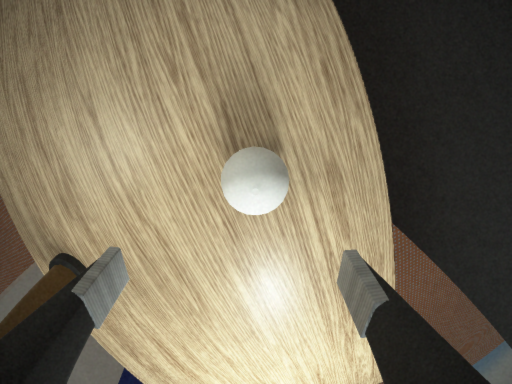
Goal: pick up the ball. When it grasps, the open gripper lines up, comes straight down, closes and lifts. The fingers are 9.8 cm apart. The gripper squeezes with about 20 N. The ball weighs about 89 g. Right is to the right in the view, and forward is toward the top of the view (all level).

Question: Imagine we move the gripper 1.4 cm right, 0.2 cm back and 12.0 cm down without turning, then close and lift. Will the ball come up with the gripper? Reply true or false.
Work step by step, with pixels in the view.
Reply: Open fingertips: (201, 188) and (311, 188)
Their height above the table: 5.6 cm
Way in: clear.
The fingers overlap it by 1.0 cm from their tips.
They meet a corner or a slope.
That's too steep for friction to hold.
Answer: false

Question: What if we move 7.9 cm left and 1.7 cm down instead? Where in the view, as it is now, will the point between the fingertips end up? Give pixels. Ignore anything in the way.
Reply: (94, 242)

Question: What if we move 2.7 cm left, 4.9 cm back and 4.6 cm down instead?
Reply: (198, 285)
